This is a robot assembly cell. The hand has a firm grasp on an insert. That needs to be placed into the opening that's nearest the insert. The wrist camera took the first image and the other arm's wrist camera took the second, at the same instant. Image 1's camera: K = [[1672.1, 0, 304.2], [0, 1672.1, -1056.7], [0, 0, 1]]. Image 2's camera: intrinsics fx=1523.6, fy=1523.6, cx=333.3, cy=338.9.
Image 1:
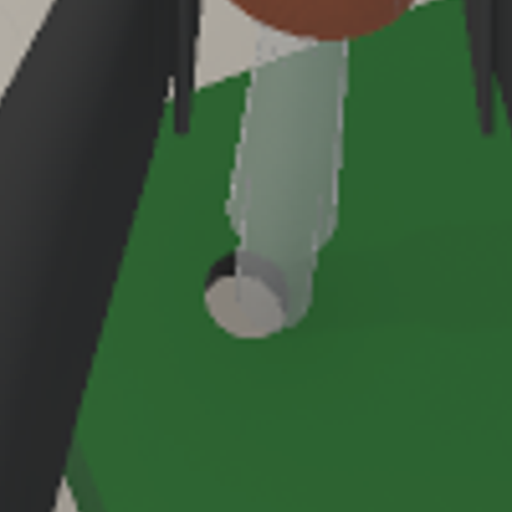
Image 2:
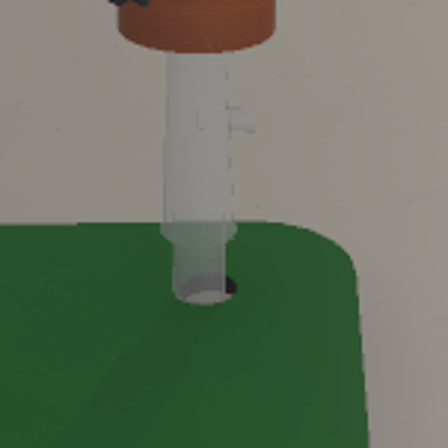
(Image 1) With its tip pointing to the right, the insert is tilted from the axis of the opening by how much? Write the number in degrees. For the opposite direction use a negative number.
4.0
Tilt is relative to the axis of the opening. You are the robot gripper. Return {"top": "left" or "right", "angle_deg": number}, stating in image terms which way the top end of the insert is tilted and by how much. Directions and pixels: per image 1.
{"top": "left", "angle_deg": 4.0}
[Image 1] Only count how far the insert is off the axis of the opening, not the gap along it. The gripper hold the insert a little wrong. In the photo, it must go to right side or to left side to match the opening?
Left side
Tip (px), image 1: (271, 293)
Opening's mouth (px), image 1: (247, 293)
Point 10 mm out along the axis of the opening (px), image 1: (262, 218)
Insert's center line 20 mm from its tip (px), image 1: (291, 139)
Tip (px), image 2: (199, 292)
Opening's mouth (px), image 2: (208, 288)
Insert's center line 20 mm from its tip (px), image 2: (198, 178)
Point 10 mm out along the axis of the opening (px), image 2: (205, 234)
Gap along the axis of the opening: 0.6 mm
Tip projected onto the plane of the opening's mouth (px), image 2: (199, 295)
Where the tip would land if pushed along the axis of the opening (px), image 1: (270, 297)
